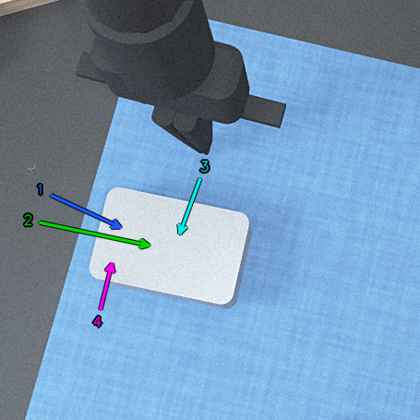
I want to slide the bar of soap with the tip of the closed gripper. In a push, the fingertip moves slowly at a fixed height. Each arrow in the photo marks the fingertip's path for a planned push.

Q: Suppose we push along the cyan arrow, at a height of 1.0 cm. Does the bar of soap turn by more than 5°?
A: No.
